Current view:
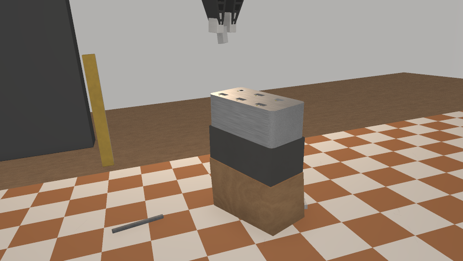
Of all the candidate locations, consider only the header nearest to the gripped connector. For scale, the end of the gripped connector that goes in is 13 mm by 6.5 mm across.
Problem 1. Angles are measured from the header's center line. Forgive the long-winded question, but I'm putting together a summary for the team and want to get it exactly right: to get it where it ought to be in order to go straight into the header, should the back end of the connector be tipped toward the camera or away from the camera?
Toward
